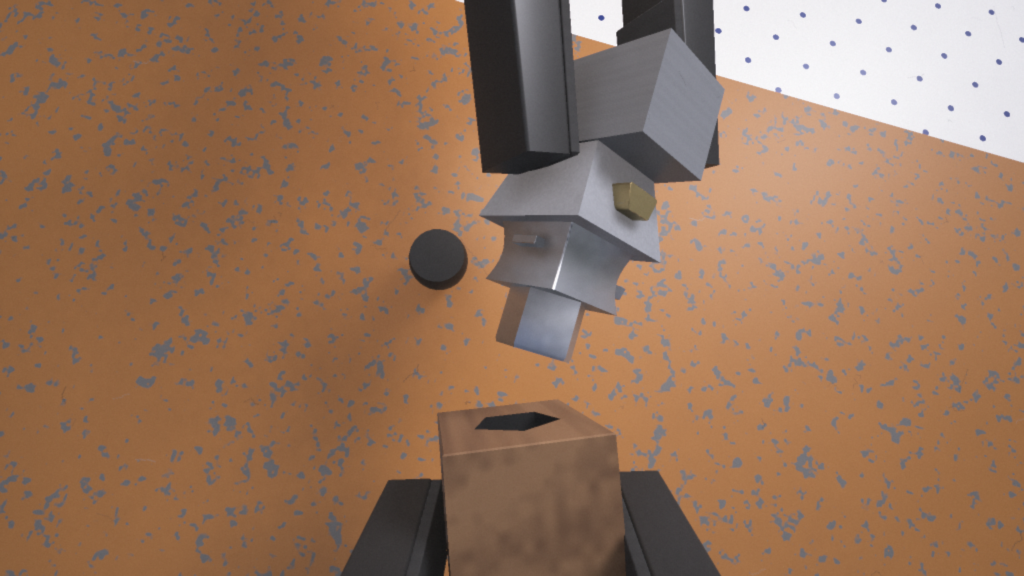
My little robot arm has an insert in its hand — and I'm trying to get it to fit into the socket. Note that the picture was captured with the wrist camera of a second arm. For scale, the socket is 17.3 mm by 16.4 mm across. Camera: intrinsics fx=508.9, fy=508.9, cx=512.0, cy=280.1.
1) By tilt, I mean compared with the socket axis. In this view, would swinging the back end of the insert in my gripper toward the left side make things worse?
No

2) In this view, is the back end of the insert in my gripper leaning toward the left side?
No

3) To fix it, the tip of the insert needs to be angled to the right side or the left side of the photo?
It needs to be angled to the right side.

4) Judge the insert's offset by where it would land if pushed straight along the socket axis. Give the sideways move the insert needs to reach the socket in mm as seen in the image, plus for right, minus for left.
-5 mm

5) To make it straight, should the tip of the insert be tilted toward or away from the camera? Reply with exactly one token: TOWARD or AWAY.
AWAY

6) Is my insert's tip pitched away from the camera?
No.

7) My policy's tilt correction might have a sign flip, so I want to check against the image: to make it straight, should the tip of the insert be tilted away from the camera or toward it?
The tip should be tilted away from the camera.
